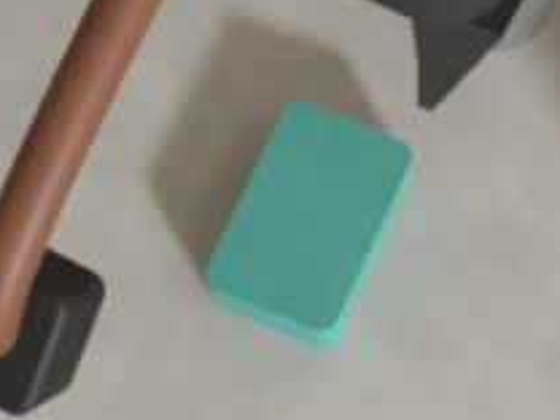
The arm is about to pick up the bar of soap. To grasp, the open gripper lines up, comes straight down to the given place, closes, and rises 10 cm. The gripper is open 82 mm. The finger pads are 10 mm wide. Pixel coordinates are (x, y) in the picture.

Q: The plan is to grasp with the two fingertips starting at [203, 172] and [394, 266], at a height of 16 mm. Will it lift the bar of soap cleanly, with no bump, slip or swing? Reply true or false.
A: true
